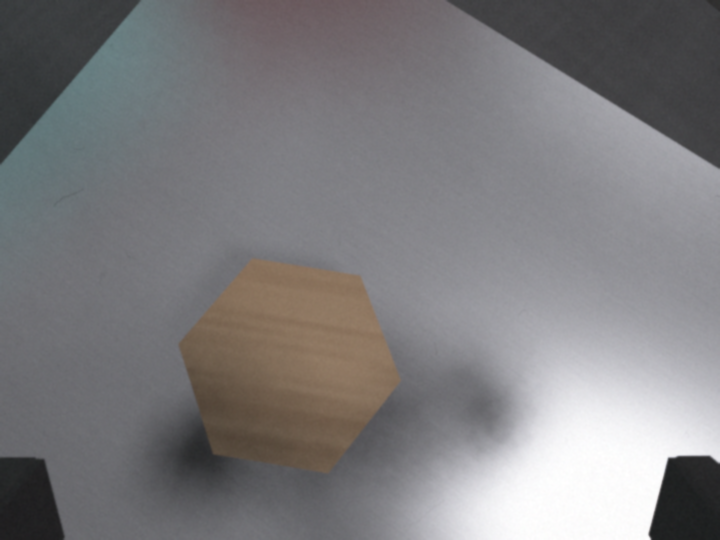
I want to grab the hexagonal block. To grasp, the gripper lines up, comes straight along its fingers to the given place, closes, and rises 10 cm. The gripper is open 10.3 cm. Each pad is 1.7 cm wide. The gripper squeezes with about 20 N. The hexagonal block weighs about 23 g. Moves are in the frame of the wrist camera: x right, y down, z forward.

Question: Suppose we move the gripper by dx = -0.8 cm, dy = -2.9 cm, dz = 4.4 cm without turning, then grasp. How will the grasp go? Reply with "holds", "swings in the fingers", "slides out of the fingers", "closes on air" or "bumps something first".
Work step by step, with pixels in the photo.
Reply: Open fingertips: (125, 307) and (525, 307)
Their height above the table: 1.2 cm
Way in: clear.
The fingers overlap it by 1.5 cm from their tips.
Width at the pads: 5.0 cm
Once gripped, the pads press on it about 10° from head-on.
Weight: about 23 g
Center of mass: (294, 361)
The pads can hold that.
Answer: holds

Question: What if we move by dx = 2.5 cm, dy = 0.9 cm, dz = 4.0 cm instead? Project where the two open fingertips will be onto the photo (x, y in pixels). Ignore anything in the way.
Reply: (250, 465) and (664, 464)

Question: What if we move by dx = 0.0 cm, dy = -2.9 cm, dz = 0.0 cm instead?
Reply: (56, 326) and (655, 325)

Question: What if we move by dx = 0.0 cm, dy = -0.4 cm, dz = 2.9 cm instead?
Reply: (132, 423) and (582, 422)

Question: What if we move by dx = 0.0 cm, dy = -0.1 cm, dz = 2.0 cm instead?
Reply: (111, 450) and (602, 449)

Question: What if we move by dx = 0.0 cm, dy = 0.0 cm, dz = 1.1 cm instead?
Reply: (91, 471) and (622, 470)
